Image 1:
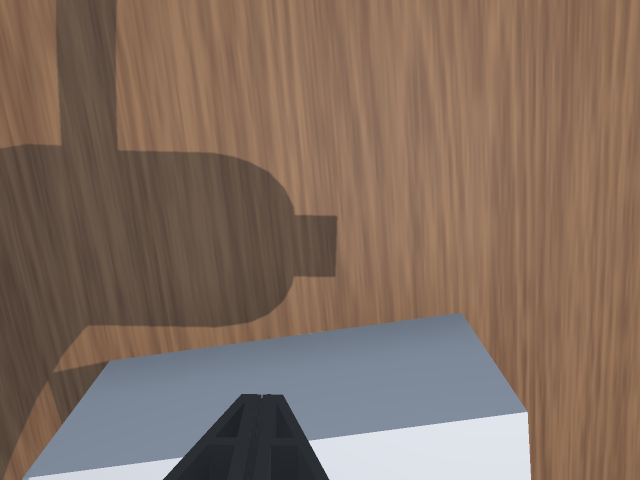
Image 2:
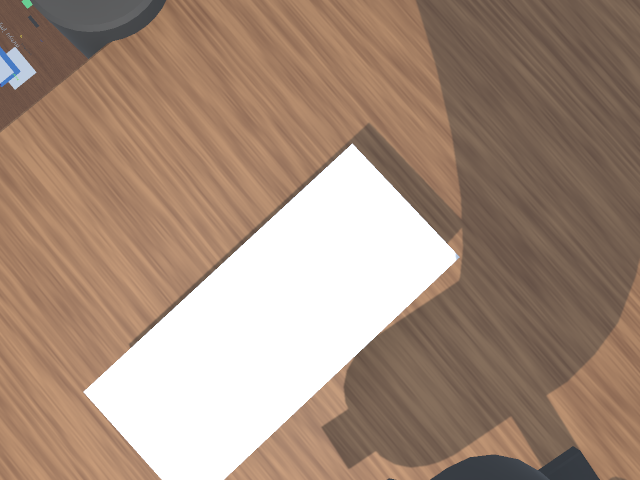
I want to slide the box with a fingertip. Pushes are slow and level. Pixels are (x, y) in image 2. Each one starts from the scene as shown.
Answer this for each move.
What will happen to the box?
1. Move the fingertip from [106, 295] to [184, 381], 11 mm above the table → It slides, and turns counterclockwise by about 20° (seen from above).
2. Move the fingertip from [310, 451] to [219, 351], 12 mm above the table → It slides, and turns clockwise by about 30° (seen from above).
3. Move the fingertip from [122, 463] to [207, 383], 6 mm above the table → It slides along with almost no turn.
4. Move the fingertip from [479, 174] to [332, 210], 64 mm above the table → It slides, and turns counterclockwise by about 10° (seen from above).
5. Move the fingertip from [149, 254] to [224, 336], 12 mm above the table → It slides, and turns counterclockwise by about 10° (seen from above).
